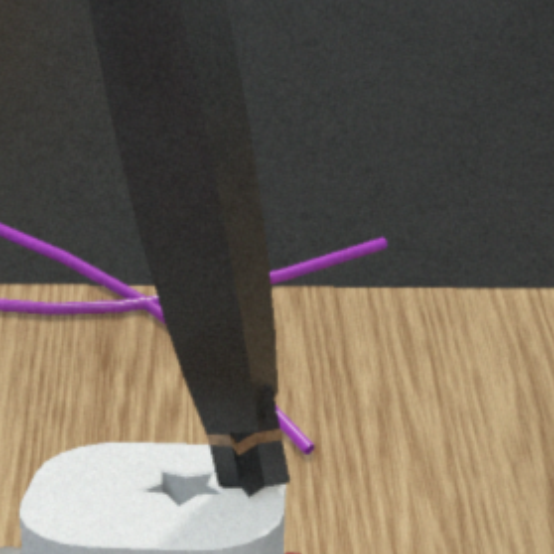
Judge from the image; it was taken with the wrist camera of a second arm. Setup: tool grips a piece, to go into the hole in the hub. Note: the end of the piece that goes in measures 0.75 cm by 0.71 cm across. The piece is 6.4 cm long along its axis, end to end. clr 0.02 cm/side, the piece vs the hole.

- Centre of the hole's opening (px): x=183, y=485
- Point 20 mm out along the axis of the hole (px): x=181, y=290
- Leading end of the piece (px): x=257, y=480
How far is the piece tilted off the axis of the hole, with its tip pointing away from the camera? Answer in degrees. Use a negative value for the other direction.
0.5
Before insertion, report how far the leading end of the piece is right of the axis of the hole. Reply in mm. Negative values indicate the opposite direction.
7.3
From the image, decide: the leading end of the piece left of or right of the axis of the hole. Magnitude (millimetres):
Right, 7.3 mm
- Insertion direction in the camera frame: [-0.01, 0.90, 0.43]
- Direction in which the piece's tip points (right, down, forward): [0.18, 0.88, 0.43]
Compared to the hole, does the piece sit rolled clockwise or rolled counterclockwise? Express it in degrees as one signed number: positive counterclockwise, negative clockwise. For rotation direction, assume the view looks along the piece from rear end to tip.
-10.1
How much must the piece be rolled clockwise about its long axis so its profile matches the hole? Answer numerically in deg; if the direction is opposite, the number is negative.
-10.1
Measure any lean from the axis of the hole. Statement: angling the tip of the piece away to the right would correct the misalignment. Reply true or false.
false
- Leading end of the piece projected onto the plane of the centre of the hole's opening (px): x=256, y=488
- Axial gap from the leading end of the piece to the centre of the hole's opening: 0.9 mm
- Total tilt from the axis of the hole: 11.2°
